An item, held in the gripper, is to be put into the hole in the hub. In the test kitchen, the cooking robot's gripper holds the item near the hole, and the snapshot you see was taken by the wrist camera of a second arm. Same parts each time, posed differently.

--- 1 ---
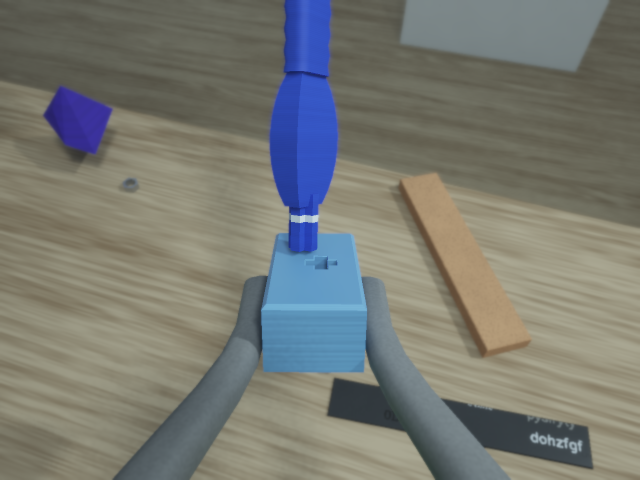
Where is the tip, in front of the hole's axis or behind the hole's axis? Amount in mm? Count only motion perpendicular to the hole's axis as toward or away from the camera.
Behind, 6 mm

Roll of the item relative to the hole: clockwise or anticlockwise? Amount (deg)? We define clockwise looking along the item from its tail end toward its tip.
Clockwise, 32 deg

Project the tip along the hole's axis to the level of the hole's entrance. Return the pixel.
x=302, y=251

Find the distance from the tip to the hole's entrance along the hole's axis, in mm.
1 mm

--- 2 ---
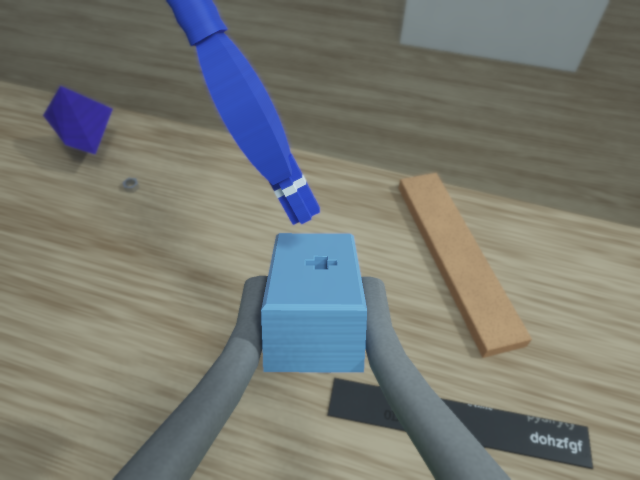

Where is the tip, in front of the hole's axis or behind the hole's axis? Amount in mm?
In front, 3 mm

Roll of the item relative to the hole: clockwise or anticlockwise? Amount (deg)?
0 deg

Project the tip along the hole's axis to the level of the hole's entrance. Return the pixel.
x=306, y=268

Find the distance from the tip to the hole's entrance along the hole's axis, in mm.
13 mm

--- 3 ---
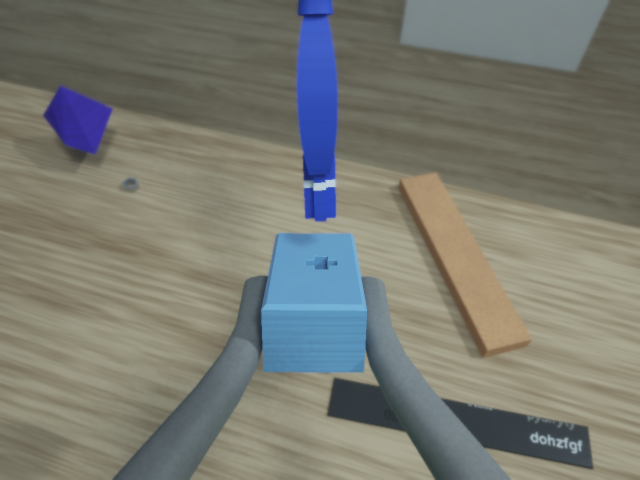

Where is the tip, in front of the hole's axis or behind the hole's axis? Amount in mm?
In front, 3 mm

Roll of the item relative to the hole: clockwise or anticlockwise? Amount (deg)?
0 deg

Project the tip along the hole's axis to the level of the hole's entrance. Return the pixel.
x=319, y=266

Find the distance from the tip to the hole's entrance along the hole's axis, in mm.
13 mm

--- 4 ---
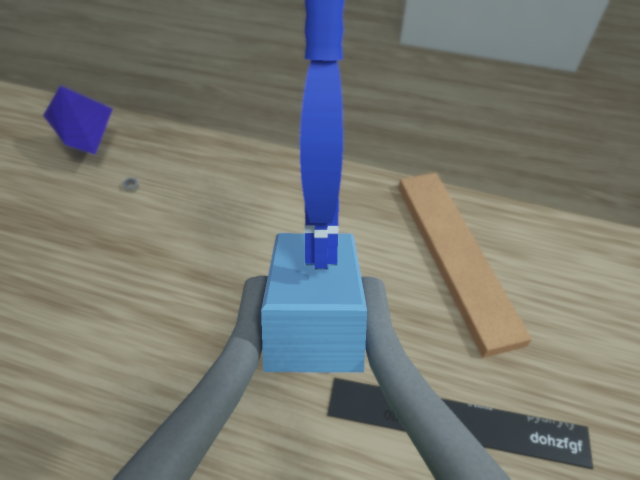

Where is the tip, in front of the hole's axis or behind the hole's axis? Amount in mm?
In front, 11 mm

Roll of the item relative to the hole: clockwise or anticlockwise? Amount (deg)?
Clockwise, 2 deg

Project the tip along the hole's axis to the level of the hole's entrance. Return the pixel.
x=320, y=283

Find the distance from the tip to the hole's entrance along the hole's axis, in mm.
5 mm
